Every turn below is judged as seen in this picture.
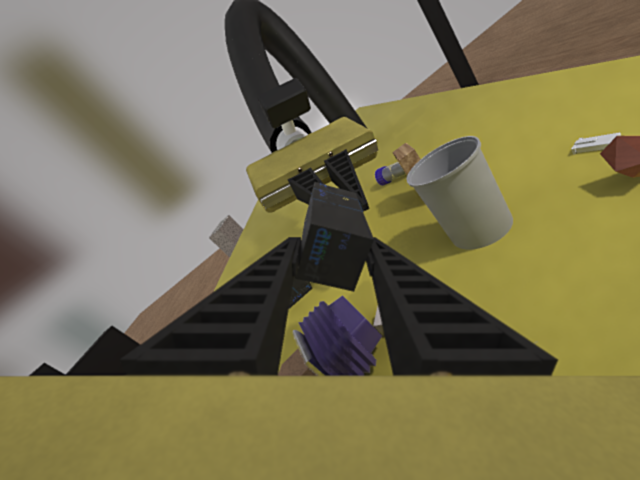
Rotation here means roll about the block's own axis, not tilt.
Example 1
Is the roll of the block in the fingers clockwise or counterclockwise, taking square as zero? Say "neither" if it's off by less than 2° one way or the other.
clockwise

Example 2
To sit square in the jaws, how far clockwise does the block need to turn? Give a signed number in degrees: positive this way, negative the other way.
-16
